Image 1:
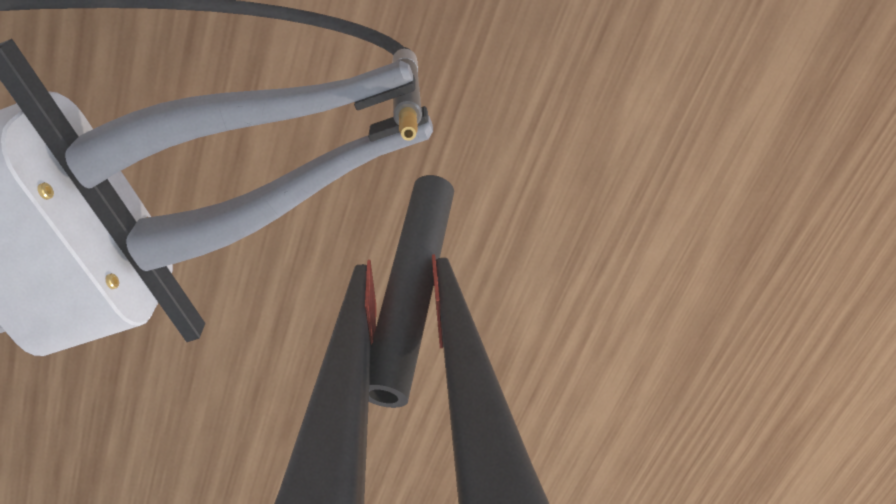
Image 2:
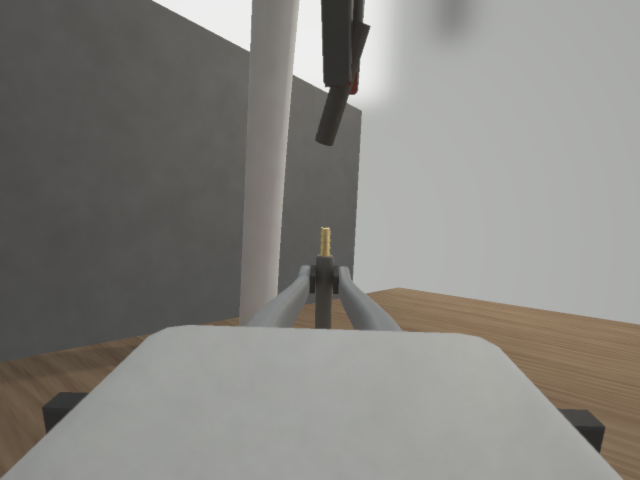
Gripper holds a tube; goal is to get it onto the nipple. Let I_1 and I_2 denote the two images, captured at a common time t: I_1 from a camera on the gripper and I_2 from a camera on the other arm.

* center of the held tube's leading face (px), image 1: (434, 188)
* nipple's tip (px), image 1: (408, 133)
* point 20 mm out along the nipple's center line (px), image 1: (410, 165)
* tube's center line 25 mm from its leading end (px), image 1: (411, 280)
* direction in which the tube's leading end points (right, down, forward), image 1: [0.17, -0.79, 0.59]
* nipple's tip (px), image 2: (325, 227)
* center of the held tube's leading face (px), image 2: (323, 142)
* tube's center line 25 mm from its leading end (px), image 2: (340, 87)
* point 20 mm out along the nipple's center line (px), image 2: (326, 185)
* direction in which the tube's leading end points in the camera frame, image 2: [-0.29, 0.83, 0.49]
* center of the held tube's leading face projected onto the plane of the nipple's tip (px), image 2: (321, 226)
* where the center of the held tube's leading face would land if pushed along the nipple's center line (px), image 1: (426, 120)

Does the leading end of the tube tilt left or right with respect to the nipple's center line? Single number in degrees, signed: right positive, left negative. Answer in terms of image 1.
15

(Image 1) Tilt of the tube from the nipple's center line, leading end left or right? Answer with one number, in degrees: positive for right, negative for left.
15

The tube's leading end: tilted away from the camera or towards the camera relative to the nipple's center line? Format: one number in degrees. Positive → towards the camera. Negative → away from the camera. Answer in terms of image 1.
22

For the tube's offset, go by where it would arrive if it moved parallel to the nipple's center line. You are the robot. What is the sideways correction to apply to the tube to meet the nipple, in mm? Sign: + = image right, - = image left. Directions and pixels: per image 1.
-5.1 mm

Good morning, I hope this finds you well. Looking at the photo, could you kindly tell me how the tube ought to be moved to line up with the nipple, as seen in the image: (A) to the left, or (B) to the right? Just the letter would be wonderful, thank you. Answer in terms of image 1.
A

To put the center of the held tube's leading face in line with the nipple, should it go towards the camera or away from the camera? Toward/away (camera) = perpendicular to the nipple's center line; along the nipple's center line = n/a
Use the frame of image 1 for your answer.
away

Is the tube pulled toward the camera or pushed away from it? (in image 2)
pushed

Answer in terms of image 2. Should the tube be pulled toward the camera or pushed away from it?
pulled

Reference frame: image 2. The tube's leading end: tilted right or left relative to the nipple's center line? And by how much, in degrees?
16° left

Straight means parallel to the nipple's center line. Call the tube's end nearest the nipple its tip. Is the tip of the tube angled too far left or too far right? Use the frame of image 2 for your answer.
Too far left
